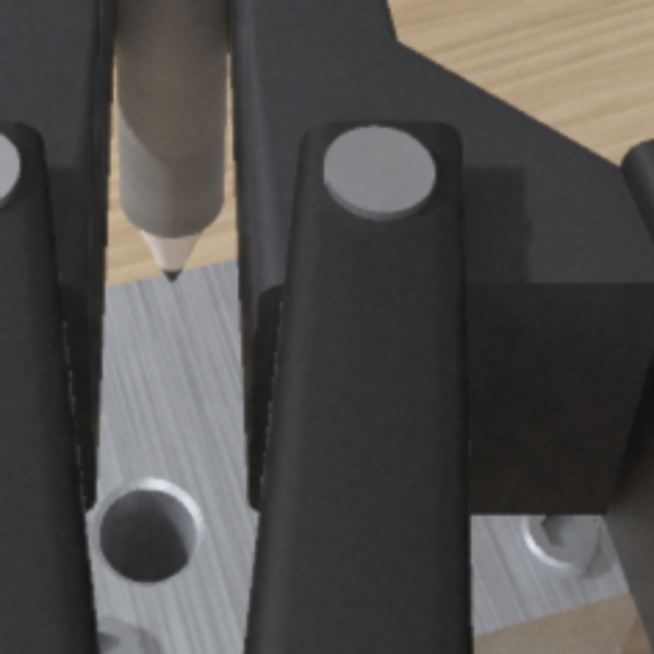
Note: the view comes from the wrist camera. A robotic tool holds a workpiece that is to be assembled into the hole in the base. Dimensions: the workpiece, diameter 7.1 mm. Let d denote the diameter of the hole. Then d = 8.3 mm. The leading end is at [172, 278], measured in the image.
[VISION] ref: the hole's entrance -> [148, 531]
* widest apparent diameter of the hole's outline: 98 px
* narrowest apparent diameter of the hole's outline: 94 px
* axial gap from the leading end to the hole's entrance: 38 mm
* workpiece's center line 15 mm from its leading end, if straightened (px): [176, 138]
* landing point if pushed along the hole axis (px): [163, 546]
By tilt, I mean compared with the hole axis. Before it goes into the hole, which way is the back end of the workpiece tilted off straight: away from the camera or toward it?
The back end is tilted 2° away from the camera.
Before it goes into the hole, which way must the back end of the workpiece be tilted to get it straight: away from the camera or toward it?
The back end must be tilted 2° toward the camera.
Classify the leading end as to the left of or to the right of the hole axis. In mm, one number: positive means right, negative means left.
1
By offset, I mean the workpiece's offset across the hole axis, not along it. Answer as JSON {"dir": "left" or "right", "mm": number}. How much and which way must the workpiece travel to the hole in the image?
{"dir": "left", "mm": 1}
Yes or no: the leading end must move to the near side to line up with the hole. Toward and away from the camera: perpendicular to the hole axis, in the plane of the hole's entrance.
no
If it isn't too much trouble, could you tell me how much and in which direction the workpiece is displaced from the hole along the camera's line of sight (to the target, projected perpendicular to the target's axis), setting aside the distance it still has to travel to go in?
1 mm toward the camera
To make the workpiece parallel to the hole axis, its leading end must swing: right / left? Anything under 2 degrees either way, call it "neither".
neither
